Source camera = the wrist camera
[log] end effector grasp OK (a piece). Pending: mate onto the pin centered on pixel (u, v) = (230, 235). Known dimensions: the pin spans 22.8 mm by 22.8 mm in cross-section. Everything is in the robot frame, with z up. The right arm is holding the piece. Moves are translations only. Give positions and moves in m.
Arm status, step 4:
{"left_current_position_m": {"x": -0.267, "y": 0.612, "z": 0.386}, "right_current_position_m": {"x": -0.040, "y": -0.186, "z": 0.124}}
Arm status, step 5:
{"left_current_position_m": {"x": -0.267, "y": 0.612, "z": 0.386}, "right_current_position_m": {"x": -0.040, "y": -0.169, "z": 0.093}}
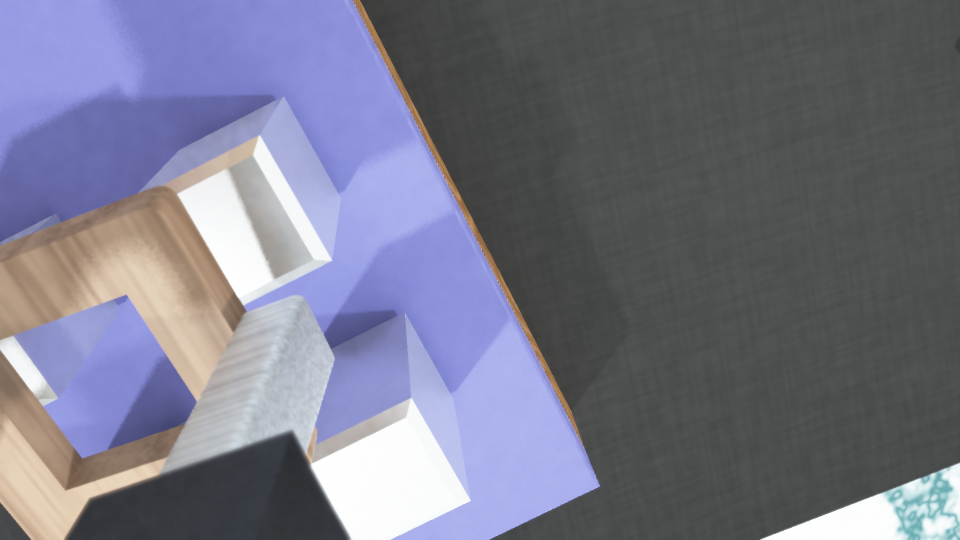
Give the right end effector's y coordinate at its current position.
-0.169
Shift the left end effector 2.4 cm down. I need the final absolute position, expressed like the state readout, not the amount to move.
{"x": -0.267, "y": 0.612, "z": 0.362}
